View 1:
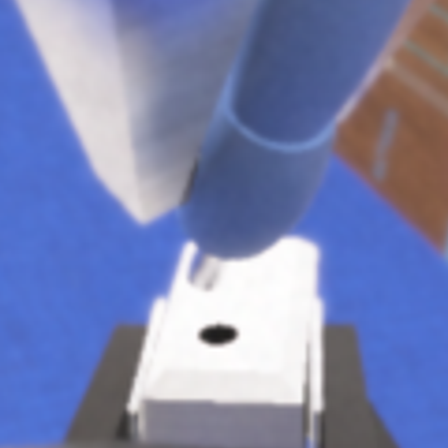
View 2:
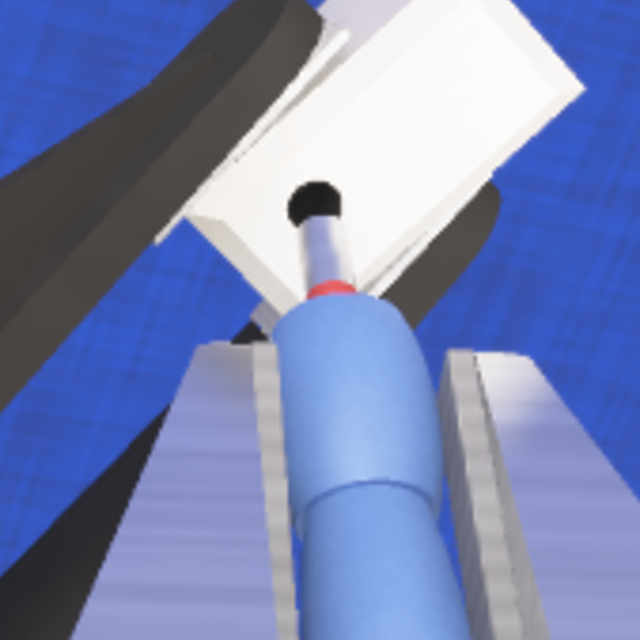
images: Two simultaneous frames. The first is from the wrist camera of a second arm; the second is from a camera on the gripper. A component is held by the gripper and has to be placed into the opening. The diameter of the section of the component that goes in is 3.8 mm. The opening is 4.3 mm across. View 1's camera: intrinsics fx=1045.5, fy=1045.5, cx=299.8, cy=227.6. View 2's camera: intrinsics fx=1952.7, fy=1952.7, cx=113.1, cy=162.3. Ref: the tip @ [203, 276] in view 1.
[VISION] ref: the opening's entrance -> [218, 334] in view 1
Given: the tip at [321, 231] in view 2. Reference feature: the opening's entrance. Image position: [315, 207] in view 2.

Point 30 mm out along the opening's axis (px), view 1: [203, 37]
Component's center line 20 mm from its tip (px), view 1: [261, 142]
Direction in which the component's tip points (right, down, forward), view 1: [-0.30, 0.57, 0.76]
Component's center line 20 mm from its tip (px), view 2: [357, 459]
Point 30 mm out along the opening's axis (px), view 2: [424, 355]
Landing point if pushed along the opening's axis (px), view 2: [300, 202]
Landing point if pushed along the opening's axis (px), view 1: [206, 337]
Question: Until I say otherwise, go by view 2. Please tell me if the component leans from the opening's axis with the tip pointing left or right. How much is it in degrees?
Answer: 4 degrees right
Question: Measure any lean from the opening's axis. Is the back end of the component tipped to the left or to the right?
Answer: left
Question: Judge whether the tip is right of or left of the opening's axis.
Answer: Left
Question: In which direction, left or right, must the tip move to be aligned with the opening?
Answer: Right
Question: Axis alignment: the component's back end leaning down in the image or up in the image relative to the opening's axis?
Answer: Down
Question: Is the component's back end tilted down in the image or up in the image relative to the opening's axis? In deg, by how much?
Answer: 30 degrees down
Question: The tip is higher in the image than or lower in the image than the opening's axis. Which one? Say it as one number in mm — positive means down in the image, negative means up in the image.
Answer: -0.4
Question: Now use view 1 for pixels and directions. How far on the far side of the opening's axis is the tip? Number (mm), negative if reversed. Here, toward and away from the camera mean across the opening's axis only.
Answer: -0.4
